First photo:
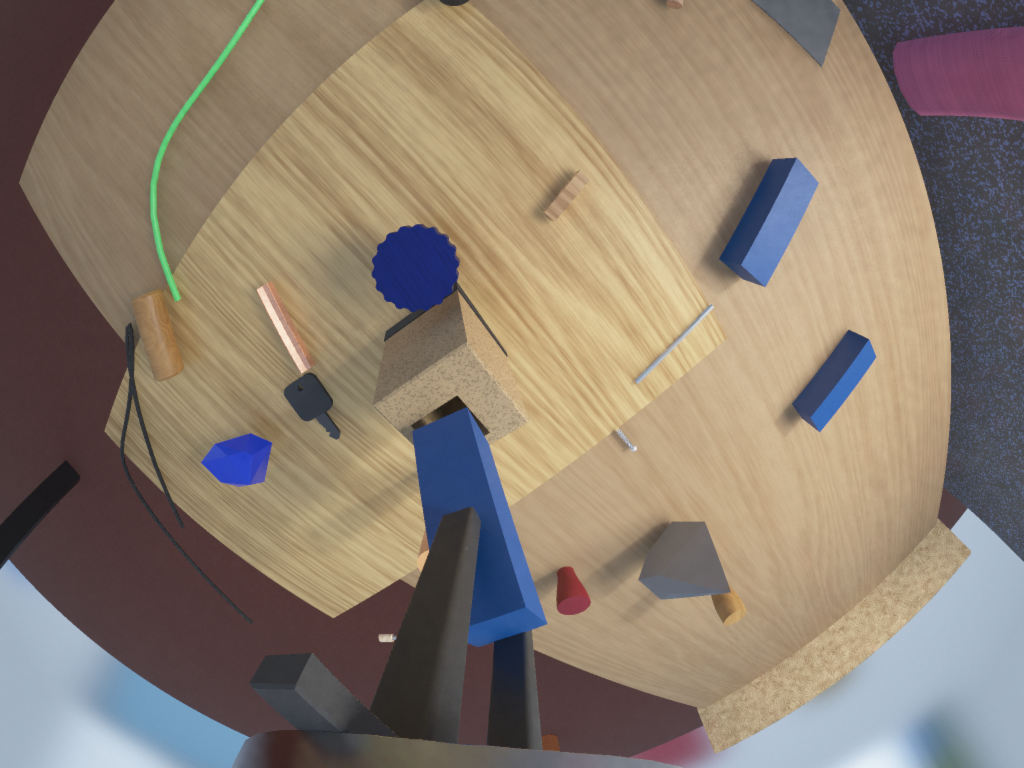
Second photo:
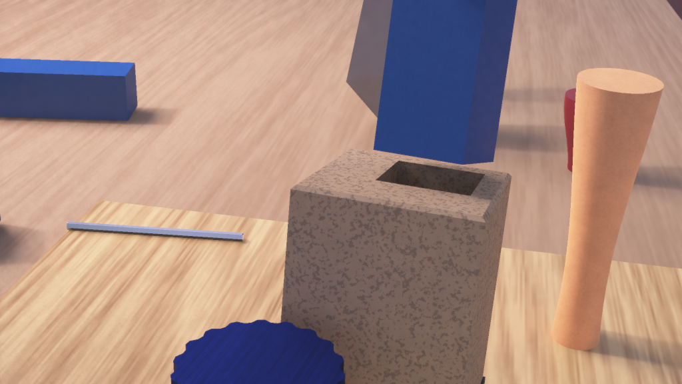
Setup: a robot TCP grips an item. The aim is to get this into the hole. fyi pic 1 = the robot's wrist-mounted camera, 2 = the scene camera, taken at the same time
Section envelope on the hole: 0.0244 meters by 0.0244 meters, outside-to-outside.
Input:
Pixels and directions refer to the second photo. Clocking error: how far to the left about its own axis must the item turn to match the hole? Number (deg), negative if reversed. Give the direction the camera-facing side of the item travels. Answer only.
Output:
-11

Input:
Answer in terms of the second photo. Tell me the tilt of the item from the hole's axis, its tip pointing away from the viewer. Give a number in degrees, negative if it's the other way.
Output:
-8

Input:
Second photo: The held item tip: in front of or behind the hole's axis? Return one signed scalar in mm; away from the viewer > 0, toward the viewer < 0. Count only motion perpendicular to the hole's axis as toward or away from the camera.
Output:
0.0

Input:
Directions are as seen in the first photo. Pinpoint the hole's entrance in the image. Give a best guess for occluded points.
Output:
(450, 429)

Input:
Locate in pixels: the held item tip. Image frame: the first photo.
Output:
(451, 437)

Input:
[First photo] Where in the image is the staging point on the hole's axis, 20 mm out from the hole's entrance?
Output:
(454, 460)

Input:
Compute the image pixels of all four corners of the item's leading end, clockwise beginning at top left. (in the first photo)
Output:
(412, 431), (466, 407), (488, 443), (438, 464)

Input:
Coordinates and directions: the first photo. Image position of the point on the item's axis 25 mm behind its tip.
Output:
(462, 484)

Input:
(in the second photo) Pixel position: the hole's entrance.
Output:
(432, 177)

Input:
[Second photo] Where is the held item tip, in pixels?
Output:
(434, 156)

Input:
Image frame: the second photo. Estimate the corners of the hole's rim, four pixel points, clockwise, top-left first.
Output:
(375, 180), (398, 160), (485, 174), (470, 195)

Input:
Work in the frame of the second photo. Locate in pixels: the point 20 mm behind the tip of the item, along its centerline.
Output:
(445, 79)

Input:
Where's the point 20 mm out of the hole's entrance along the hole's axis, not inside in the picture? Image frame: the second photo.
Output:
(441, 101)

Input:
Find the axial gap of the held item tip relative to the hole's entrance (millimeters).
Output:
5.7

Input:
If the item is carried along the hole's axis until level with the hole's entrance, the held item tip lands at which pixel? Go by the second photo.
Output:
(432, 177)

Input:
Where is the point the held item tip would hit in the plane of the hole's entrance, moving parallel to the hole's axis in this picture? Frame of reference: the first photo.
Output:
(450, 429)
